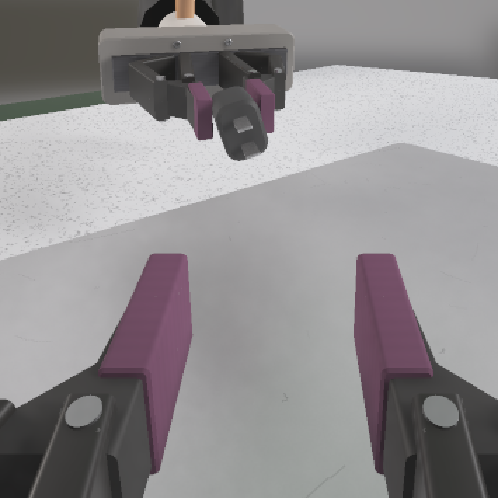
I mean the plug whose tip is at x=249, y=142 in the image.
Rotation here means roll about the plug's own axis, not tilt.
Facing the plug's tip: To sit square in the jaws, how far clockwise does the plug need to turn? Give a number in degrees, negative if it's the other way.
+15.5
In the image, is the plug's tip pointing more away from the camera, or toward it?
Toward
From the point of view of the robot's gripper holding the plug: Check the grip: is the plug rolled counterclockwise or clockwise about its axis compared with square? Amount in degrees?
Clockwise, 15.5°
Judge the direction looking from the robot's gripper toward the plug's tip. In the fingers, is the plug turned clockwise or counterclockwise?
Clockwise
